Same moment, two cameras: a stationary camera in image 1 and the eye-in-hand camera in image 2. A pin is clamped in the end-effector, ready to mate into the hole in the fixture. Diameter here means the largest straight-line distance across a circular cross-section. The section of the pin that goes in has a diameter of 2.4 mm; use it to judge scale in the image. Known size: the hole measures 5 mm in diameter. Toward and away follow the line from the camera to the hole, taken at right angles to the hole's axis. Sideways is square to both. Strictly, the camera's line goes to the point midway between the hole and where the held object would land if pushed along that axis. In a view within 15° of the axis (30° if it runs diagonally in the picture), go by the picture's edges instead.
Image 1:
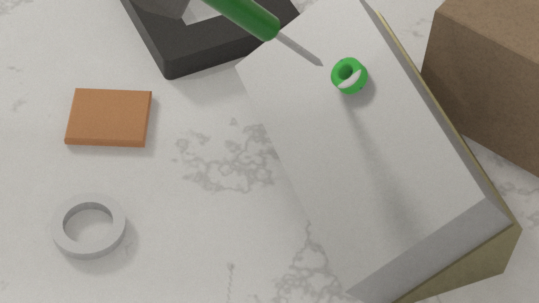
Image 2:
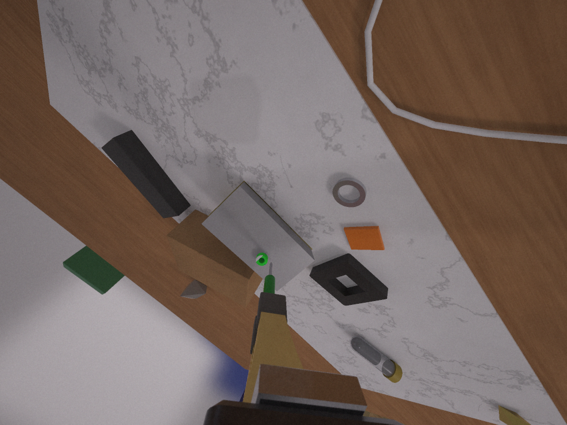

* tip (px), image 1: [323, 66]
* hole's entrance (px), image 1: [345, 71]
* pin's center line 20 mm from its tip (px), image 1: [288, 42]
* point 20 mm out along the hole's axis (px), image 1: [312, 42]
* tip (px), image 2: [271, 262]
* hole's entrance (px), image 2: [261, 260]
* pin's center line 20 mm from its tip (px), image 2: [270, 273]
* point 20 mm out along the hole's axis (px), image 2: [259, 273]
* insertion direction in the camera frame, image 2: [-0.02, -0.29, 0.96]
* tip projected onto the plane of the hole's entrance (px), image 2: [271, 262]
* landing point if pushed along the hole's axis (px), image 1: [323, 66]
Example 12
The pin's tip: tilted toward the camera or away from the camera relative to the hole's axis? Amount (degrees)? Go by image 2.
away, 5°
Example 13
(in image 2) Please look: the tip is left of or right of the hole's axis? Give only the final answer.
right
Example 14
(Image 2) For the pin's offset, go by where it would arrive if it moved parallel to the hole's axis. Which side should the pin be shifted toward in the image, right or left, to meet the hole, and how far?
Left, 8 mm
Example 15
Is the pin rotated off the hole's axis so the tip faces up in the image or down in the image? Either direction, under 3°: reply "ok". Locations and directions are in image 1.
up
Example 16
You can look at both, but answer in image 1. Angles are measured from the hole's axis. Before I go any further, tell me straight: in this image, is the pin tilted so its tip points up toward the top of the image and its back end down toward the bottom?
Yes
